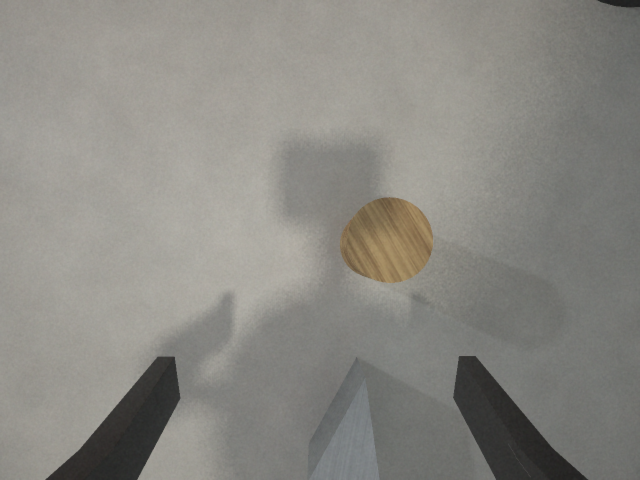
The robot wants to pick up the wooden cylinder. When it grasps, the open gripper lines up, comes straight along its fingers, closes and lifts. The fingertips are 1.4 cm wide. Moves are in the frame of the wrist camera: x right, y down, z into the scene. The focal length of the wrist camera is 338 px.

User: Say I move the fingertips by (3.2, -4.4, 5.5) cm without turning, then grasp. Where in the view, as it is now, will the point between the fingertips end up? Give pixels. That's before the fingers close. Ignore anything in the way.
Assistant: (389, 230)

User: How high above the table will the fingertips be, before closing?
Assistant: 2.7 cm

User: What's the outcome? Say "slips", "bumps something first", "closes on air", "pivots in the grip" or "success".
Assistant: success
